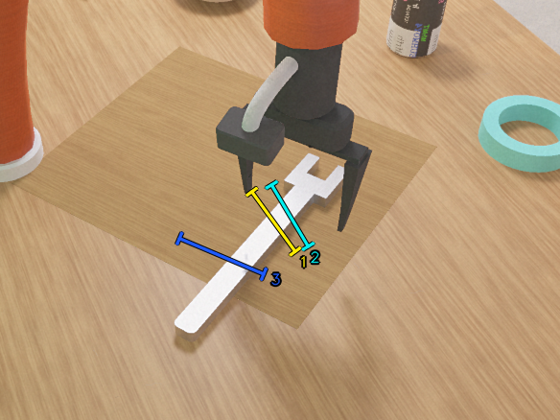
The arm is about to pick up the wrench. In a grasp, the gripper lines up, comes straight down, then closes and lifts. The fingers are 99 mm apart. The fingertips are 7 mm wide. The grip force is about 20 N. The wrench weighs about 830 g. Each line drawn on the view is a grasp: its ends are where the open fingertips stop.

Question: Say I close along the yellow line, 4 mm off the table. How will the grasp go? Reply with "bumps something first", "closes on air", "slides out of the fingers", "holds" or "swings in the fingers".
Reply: swings in the fingers
